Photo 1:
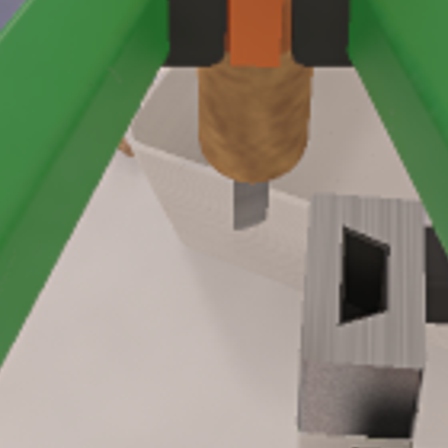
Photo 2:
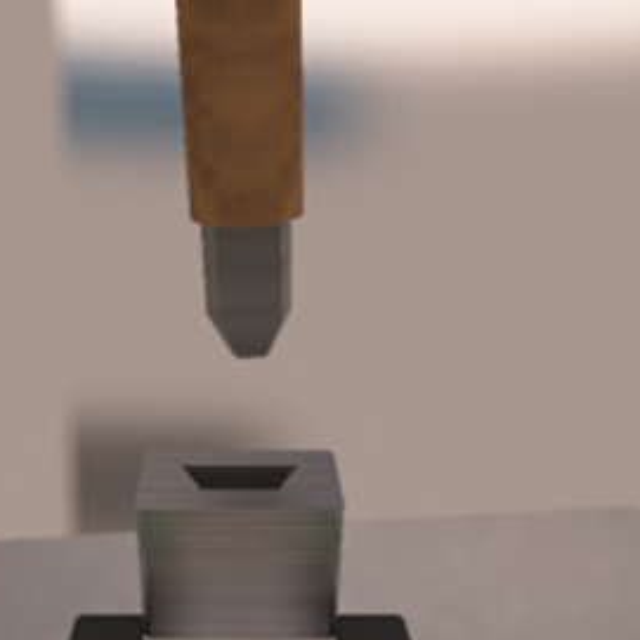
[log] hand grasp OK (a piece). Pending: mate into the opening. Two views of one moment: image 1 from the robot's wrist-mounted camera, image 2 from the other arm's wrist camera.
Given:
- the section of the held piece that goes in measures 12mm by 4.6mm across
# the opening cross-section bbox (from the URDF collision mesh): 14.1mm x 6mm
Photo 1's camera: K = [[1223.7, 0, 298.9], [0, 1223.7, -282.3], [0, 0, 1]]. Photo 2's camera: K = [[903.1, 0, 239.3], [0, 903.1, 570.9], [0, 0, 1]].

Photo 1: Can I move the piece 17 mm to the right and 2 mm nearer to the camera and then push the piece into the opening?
No. Swing the piece's back end 2 degrees further from the camera, pivoting on its tip. Twist it 3 degrees clockwise, as seen from its back end. Then make that move, and slide it straight in.
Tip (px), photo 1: (251, 212)
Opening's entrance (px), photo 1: (364, 275)
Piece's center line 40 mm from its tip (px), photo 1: (256, 30)
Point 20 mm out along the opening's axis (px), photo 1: (372, 192)
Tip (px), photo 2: (251, 355)
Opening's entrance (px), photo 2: (239, 477)
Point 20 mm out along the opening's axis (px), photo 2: (239, 326)
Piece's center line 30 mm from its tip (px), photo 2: (243, 119)
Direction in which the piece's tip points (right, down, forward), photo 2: [0.04, 0.84, 0.54]
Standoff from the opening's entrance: 11 mm
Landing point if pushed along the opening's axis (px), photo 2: (251, 427)
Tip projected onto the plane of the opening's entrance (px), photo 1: (251, 256)
